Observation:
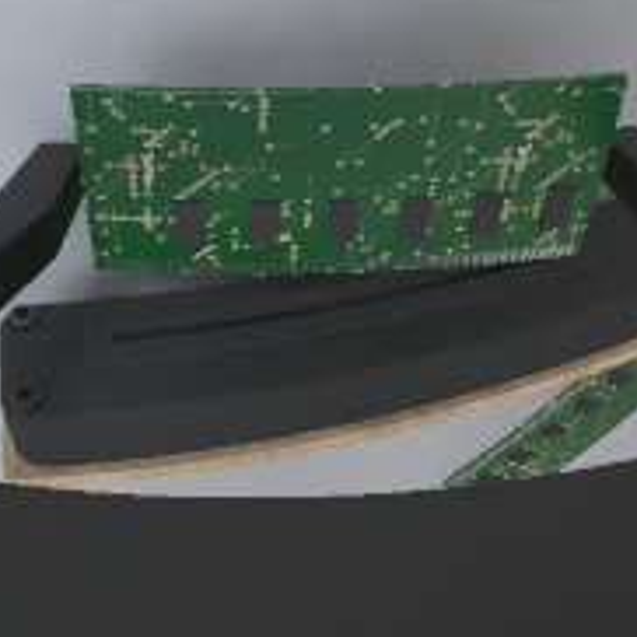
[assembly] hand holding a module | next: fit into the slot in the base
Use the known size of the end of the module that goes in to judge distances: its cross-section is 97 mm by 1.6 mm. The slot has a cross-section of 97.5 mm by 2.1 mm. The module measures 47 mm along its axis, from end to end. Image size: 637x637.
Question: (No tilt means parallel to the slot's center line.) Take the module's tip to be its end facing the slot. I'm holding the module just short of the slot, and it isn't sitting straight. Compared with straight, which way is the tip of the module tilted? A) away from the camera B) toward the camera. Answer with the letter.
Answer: A

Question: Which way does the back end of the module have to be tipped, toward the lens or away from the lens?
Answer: Away from the lens

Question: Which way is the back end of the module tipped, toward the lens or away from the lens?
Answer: Toward the lens

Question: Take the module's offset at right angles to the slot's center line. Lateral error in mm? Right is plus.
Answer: -3.1 mm

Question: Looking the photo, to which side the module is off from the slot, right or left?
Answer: Left

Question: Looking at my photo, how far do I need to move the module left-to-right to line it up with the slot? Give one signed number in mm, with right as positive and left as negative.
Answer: +3.1 mm

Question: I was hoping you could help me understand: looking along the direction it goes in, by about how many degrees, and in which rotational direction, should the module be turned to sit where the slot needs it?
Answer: 12° counterclockwise
